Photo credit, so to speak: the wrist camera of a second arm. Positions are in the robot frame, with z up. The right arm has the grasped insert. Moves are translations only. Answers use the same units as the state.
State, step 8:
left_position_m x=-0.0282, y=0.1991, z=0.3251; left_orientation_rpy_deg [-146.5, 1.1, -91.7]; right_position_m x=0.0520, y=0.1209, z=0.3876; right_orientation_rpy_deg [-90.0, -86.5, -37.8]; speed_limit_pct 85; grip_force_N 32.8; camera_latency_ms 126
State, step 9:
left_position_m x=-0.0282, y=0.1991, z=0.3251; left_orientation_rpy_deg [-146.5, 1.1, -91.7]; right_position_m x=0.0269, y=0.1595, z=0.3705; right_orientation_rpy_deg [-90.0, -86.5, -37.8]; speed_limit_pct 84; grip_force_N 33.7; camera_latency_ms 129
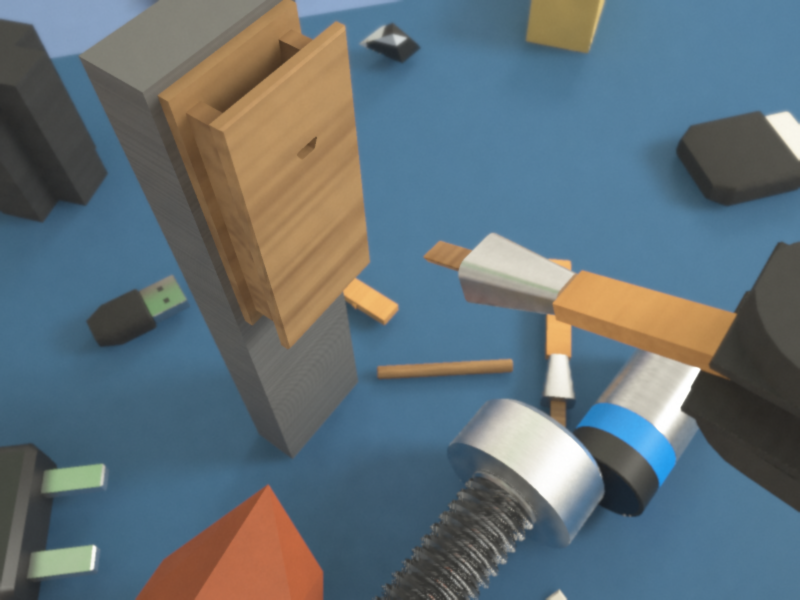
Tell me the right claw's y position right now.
0.1595
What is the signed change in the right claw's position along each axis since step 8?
x=-0.0251, y=0.0386, z=-0.0171
